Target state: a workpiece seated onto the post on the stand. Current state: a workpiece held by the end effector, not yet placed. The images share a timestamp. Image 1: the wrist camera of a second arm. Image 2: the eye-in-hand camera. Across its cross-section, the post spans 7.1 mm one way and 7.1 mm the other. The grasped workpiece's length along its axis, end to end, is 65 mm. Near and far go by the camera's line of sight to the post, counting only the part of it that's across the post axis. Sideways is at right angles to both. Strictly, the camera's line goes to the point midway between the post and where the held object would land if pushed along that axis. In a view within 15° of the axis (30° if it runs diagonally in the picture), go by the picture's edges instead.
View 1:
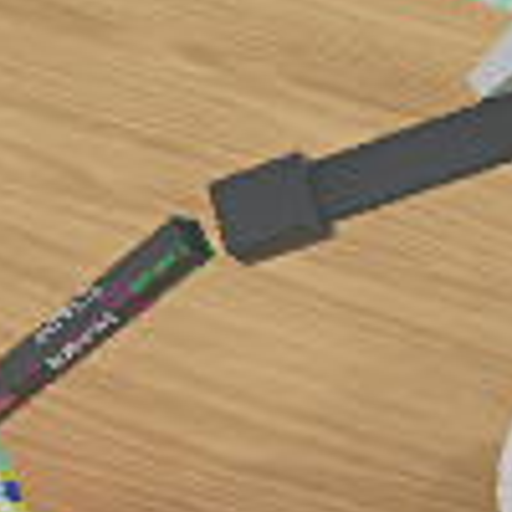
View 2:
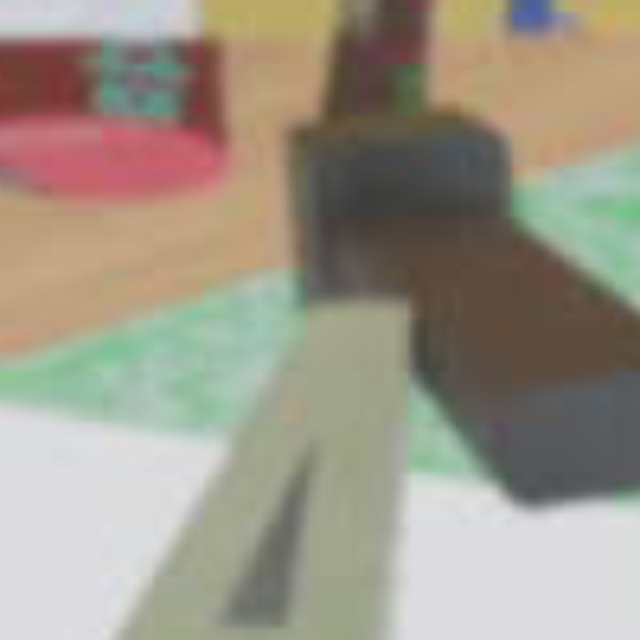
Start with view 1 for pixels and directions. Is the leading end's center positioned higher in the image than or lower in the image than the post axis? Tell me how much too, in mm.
lower, 2.0 mm

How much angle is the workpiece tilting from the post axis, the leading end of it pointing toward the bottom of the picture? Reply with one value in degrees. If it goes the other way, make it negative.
-19

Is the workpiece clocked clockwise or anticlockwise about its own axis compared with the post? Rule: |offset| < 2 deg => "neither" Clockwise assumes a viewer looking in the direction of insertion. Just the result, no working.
anticlockwise

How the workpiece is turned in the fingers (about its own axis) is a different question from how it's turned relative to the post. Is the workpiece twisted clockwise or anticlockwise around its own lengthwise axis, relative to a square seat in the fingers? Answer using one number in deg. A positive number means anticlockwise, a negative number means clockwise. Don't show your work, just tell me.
5

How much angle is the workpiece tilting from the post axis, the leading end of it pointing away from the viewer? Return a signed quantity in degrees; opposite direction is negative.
-11

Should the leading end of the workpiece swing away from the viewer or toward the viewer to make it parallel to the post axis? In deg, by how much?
away, 11 deg

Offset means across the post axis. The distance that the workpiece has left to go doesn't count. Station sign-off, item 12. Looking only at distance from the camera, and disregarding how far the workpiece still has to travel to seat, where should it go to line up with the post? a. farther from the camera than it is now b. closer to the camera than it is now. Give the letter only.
b

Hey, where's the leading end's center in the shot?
[227, 226]

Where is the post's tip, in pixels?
[194, 235]

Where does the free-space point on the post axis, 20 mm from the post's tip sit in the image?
[286, 161]

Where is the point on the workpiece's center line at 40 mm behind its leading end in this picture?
[471, 140]

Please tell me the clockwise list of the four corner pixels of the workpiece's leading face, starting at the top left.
[205, 182], [229, 200], [247, 268], [224, 253]

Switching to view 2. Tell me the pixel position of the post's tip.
[364, 194]

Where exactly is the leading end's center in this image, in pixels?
[380, 206]

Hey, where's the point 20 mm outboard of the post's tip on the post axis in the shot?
[344, 350]

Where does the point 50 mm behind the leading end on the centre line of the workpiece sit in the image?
[541, 360]

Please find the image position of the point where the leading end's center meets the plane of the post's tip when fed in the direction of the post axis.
[384, 170]

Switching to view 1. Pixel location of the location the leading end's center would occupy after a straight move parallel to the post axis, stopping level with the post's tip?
[203, 244]
